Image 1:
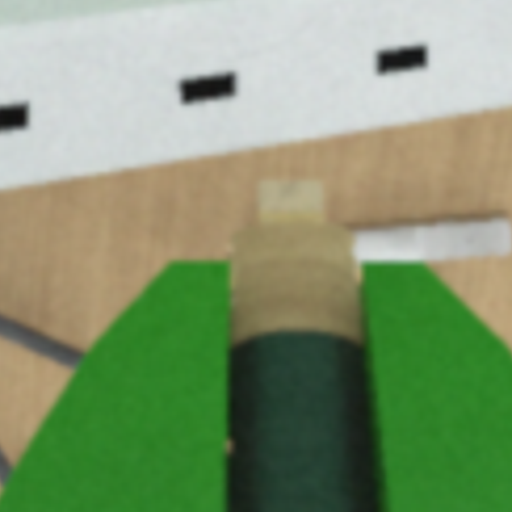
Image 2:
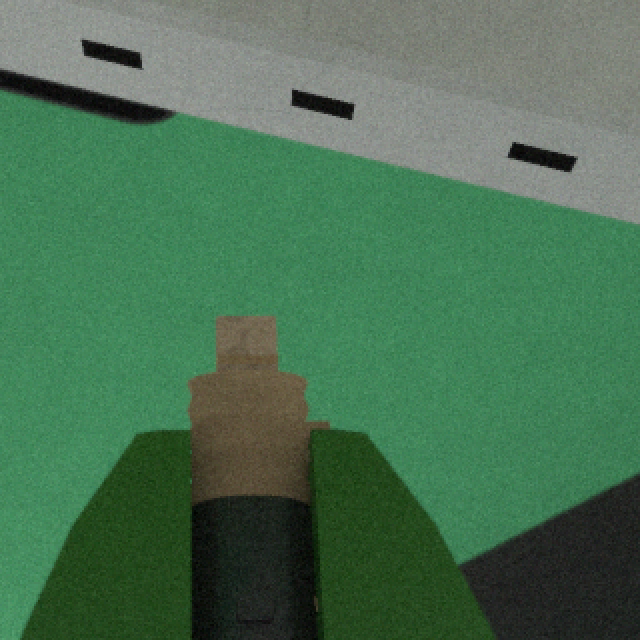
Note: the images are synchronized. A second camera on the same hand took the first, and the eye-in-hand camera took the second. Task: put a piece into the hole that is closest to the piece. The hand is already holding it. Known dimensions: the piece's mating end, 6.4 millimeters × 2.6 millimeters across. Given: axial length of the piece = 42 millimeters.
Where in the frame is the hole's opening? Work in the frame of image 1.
(208, 88)

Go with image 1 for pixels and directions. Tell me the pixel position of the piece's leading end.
(290, 189)

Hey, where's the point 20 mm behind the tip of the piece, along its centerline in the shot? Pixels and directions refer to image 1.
(295, 334)

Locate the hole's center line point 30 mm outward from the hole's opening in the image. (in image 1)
(284, 202)

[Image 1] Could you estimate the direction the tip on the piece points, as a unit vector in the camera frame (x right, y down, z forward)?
[-0.01, -0.47, 0.88]

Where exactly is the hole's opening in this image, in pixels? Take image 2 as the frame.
(322, 104)

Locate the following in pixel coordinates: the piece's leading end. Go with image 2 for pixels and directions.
(245, 322)

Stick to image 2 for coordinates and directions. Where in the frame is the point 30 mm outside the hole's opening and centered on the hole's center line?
(252, 336)

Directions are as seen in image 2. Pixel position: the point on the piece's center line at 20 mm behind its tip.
(250, 486)

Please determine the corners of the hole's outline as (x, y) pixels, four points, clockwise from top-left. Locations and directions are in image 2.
(292, 89), (354, 104), (352, 120), (291, 105)

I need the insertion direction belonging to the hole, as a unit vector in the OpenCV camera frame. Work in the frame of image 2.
[0.28, -0.90, 0.33]

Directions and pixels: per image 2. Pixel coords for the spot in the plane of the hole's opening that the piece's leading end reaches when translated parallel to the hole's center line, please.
(312, 104)

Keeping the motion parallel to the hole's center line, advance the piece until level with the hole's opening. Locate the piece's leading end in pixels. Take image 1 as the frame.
(217, 83)

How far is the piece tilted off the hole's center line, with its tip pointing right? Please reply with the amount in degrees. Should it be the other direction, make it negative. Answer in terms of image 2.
-15

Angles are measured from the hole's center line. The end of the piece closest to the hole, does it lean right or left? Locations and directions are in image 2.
It leans left.

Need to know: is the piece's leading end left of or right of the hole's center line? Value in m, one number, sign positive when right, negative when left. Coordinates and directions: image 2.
-0.0011

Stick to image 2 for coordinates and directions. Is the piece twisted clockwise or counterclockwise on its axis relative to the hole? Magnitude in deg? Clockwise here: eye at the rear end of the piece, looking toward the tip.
1 degree counterclockwise

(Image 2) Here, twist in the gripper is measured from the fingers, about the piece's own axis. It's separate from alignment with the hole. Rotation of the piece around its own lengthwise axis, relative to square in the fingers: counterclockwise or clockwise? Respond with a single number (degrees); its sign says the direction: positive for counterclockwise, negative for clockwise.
1

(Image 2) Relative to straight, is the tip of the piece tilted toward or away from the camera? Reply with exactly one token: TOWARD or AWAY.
AWAY

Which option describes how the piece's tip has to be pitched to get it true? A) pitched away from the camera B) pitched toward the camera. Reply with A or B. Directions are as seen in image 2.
B

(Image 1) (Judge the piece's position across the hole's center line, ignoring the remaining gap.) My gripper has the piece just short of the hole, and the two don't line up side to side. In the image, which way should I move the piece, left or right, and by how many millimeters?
Left, 1.2 mm

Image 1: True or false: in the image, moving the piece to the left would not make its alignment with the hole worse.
True

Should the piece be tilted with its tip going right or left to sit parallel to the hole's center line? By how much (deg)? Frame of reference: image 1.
16 degrees left

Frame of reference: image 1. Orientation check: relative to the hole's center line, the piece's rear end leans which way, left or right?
Left
